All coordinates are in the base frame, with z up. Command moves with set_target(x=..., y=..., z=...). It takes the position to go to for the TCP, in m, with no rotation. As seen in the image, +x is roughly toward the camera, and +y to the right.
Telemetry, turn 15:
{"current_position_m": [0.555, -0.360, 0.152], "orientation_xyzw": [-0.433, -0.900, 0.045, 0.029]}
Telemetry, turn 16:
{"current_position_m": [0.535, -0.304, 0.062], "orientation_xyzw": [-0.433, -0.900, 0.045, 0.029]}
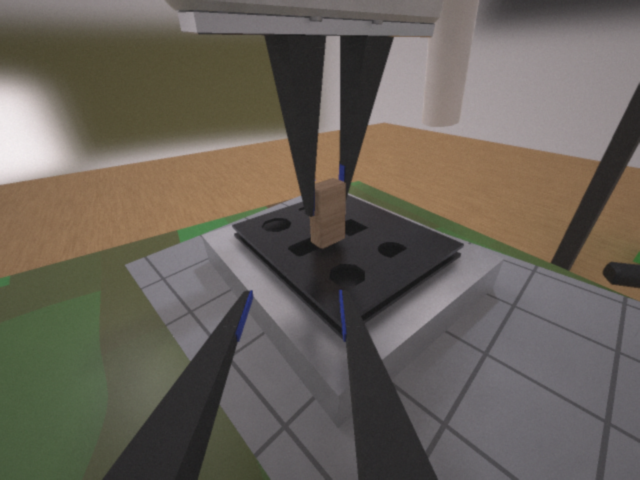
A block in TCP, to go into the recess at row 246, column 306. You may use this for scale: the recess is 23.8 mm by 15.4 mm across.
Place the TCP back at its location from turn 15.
set_target(x=0.555, y=-0.360, z=0.152)
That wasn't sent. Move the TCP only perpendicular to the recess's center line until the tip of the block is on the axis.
set_target(x=0.537, y=-0.318, z=0.062)
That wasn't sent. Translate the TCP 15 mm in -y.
set_target(x=0.535, y=-0.319, z=0.062)
